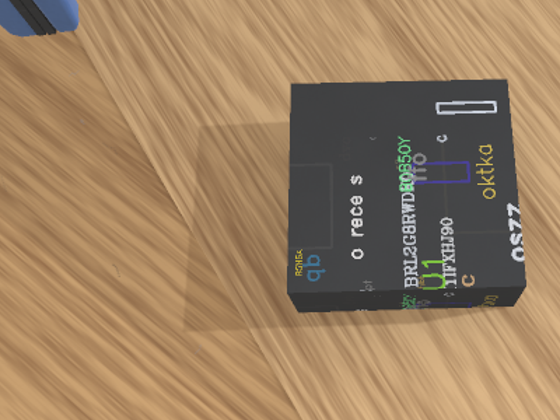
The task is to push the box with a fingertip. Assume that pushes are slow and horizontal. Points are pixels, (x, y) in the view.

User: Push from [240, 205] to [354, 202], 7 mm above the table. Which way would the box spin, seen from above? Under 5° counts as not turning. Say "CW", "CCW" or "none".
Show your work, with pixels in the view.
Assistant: In the view, it goes mostly right.
The center of mass is at [402, 195]. Projected to the push's height, it's at [402, 202].
The push's line passes through the center of mass.
Pushing right, through the center of mass, slides it with almost no turn.
Answer: none
